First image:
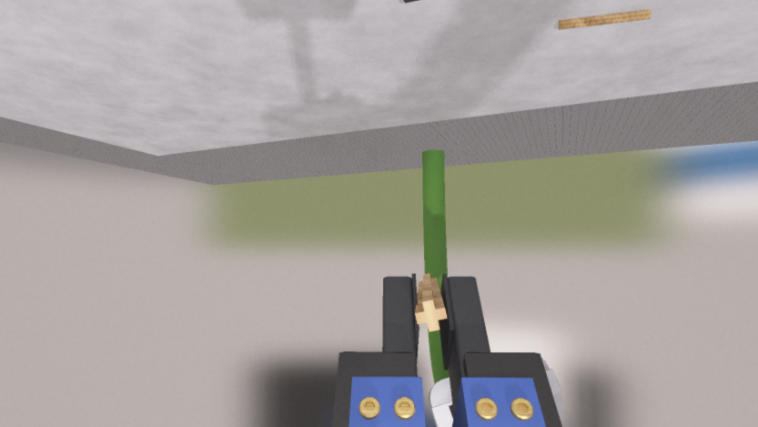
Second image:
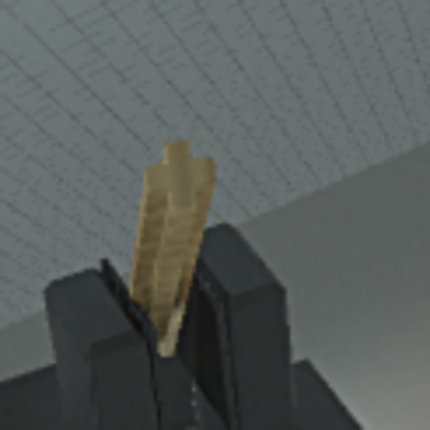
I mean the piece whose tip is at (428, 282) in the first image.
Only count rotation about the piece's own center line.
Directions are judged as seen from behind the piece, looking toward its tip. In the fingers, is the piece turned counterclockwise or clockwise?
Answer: counterclockwise
